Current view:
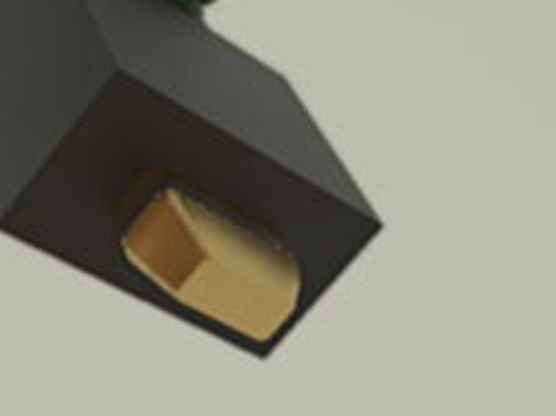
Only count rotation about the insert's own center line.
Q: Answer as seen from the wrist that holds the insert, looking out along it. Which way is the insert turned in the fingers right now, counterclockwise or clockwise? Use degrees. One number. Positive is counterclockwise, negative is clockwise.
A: -17.5
